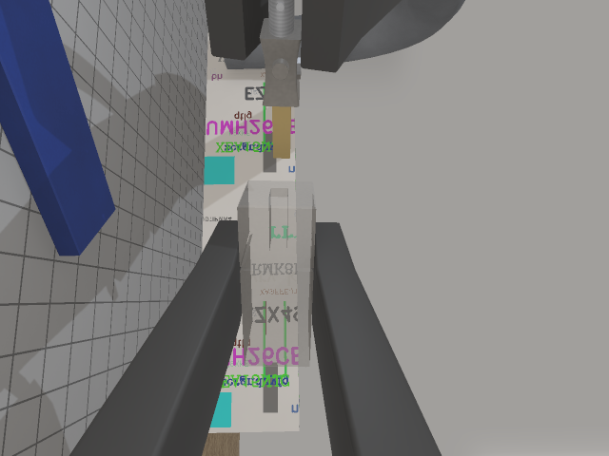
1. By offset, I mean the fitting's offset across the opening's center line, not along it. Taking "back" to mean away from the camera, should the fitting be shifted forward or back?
forward

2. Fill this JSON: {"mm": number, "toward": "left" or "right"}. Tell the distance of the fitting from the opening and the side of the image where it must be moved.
{"mm": 0.8, "toward": "left"}

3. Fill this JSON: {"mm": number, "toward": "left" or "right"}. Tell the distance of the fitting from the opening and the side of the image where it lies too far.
{"mm": 0.8, "toward": "right"}

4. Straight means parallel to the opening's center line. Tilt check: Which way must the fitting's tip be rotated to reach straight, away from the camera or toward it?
The tip must be rotated 20° toward the camera.
